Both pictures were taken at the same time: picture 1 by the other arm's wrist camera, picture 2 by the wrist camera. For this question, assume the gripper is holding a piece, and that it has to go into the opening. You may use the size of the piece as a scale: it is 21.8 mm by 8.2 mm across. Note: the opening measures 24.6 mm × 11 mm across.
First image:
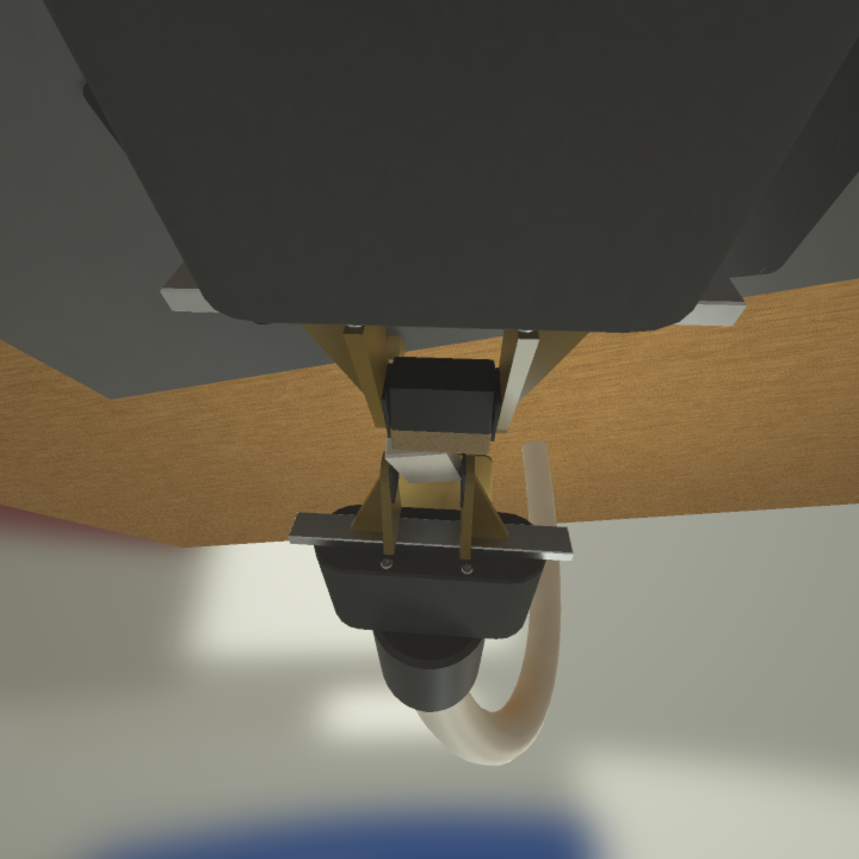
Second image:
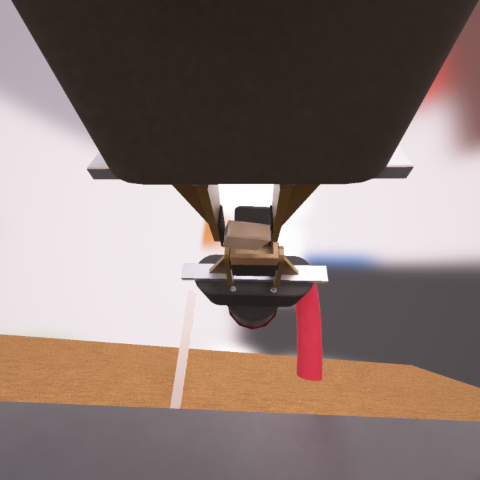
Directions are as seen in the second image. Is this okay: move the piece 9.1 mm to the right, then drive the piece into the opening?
No. Swing the piece's tail end 11° to the left and 26° away from the viewer, pivoting on its leading end. Then make that move, and push it straight in.
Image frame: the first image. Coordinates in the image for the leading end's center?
(414, 443)
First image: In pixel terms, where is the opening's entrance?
(441, 434)
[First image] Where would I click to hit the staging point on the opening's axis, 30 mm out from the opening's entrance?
(440, 494)
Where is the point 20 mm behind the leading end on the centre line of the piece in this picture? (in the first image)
(429, 463)
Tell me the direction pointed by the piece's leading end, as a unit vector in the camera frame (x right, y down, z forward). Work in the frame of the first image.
[-0.25, -0.41, -0.88]
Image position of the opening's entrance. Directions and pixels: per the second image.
(254, 246)
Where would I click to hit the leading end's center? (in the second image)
(239, 242)
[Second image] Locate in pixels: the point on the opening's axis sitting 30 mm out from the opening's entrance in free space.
(255, 214)
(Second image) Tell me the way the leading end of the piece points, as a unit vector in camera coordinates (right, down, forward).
[-0.16, 0.20, 0.97]
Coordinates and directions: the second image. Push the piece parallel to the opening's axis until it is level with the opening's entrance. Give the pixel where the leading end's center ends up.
(240, 247)
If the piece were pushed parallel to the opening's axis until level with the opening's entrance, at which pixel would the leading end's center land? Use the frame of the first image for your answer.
(414, 431)
